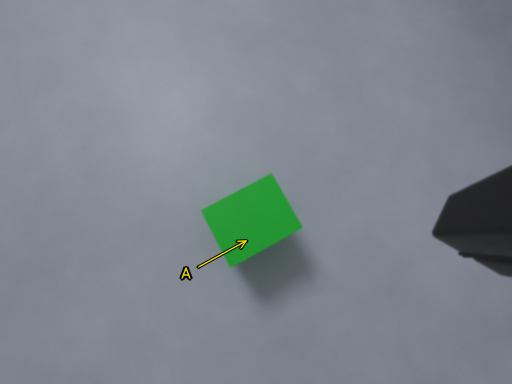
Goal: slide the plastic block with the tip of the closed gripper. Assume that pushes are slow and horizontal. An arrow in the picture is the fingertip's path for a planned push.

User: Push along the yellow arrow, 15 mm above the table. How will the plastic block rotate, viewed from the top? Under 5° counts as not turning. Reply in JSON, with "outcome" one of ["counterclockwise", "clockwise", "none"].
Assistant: {"outcome": "counterclockwise"}
